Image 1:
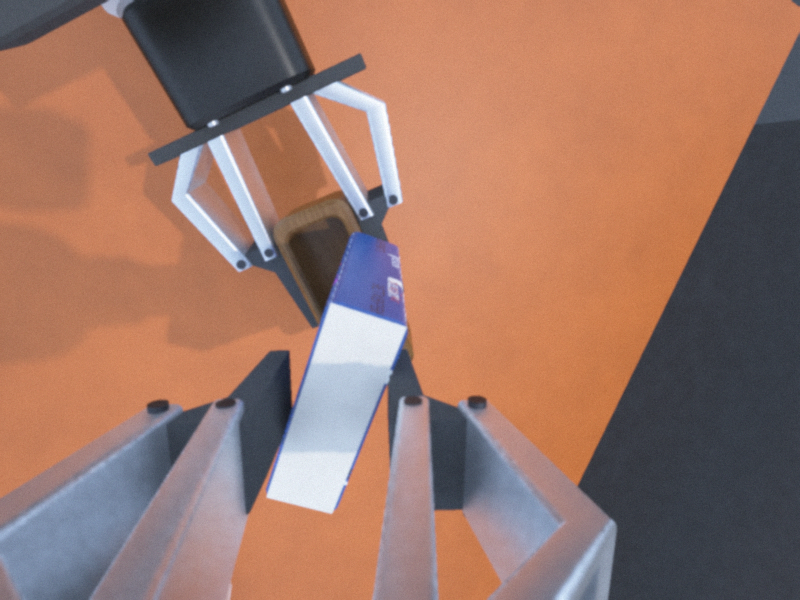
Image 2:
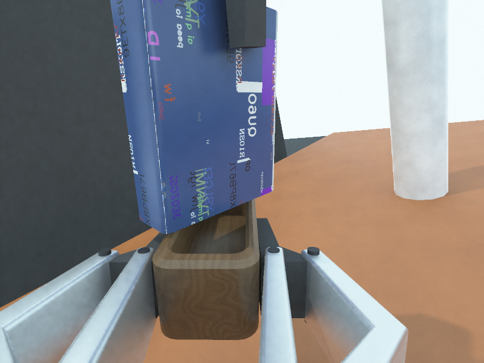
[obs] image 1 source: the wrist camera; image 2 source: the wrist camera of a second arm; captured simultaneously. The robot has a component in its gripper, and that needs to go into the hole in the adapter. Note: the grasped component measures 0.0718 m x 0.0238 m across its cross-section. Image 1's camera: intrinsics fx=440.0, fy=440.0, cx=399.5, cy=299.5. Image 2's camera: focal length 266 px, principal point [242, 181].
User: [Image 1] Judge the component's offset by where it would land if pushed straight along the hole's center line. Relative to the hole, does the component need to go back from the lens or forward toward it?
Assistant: Forward toward the lens, 3 mm.
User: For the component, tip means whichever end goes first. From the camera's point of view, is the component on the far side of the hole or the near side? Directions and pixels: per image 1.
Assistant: The far side
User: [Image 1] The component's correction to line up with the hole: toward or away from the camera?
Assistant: Toward
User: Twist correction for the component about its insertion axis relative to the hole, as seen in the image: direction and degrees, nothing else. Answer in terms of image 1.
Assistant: counterclockwise 42°
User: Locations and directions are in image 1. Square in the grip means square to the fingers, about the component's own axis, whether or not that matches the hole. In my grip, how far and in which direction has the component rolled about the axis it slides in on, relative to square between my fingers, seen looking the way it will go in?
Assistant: 19° clockwise
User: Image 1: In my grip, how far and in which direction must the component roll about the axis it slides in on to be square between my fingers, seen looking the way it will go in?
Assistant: 19° counterclockwise
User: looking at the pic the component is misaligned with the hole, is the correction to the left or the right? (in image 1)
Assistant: to the left
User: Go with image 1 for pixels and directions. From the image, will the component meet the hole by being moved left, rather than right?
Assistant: Yes
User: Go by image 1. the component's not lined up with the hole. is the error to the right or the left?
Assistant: to the right
